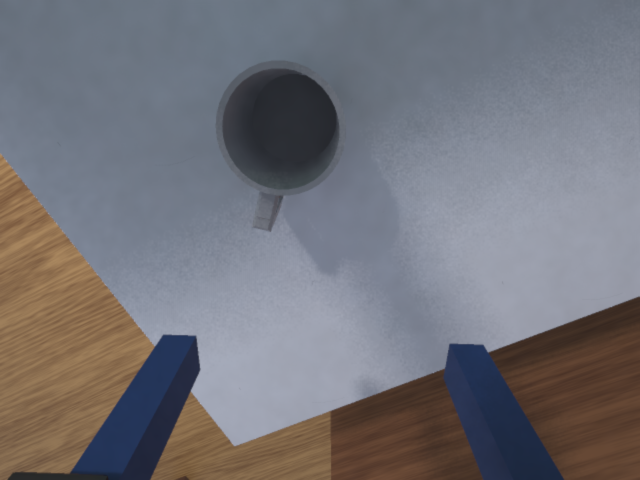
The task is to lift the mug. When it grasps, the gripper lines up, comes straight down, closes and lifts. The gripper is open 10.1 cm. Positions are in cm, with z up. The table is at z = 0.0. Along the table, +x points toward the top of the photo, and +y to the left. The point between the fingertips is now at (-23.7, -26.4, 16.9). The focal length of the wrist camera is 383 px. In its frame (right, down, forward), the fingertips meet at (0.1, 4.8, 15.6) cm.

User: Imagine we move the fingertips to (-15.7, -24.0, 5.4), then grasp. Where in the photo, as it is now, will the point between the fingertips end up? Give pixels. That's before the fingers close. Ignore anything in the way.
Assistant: (286, 127)

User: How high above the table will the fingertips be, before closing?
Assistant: 5.4 cm

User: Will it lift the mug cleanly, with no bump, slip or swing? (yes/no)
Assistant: yes
